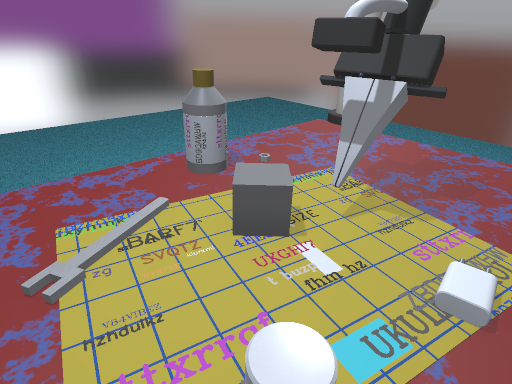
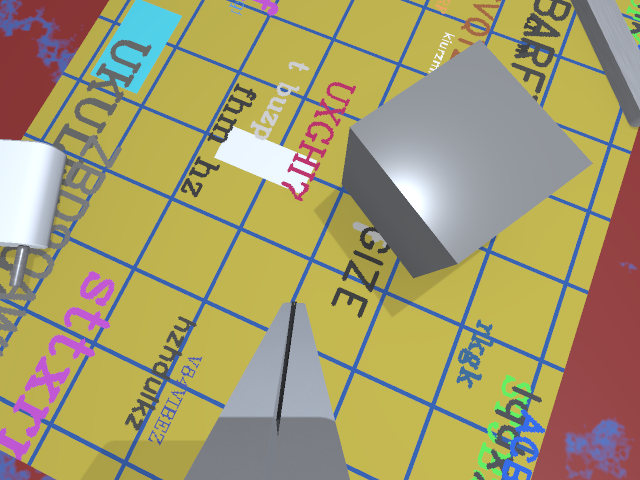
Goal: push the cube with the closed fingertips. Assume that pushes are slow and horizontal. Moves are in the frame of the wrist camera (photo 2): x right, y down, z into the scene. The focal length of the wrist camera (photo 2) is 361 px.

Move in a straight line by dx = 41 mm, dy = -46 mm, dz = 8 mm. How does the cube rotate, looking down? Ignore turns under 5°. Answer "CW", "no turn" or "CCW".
CW

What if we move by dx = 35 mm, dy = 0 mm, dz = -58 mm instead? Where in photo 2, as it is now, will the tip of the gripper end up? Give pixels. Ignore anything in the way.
(464, 369)
